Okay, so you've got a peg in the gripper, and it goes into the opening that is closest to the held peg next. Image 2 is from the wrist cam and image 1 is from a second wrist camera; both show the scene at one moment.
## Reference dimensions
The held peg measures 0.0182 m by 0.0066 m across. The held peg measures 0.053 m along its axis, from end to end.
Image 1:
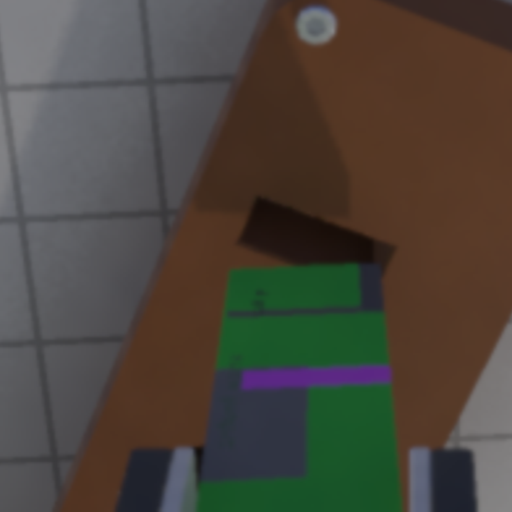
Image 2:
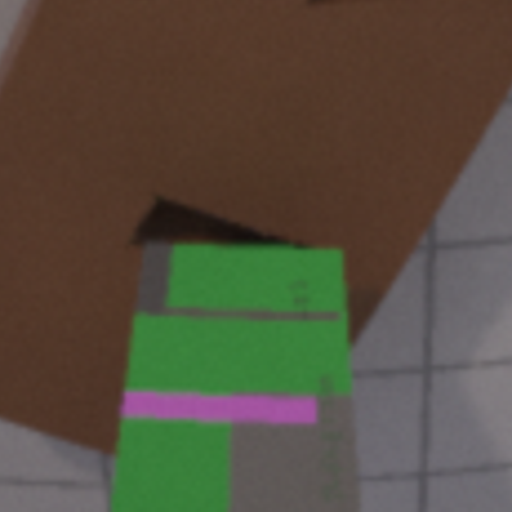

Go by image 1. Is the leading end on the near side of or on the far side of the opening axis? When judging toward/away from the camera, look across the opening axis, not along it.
Far side
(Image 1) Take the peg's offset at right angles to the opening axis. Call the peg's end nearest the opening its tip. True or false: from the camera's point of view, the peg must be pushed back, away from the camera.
False
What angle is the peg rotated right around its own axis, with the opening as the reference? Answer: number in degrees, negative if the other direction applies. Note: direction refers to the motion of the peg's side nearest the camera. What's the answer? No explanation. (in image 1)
-23.1
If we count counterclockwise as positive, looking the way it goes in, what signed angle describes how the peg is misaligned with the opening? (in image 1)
23.1°
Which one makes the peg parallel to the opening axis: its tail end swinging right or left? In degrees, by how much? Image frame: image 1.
Left, 2.3°
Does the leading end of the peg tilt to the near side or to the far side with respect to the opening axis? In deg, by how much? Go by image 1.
Far side, 3.0°
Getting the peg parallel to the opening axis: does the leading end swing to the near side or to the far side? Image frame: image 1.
Near side
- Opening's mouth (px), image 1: (315, 244)
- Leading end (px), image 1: (305, 290)
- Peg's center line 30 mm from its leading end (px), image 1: (301, 458)
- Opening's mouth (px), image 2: (231, 253)
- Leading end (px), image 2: (242, 272)
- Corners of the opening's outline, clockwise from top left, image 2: (156, 198), (331, 256), (302, 303), (130, 247)
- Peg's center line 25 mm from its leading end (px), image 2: (238, 460)
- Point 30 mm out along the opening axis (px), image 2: (239, 460)
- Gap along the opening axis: 6.2 mm
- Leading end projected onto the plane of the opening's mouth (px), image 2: (241, 235)
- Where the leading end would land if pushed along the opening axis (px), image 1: (308, 261)
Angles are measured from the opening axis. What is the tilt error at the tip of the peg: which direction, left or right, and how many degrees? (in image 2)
Right, 2.7°
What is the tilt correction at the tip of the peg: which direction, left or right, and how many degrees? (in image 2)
Left, 2.7°
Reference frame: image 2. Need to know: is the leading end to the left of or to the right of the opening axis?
Right
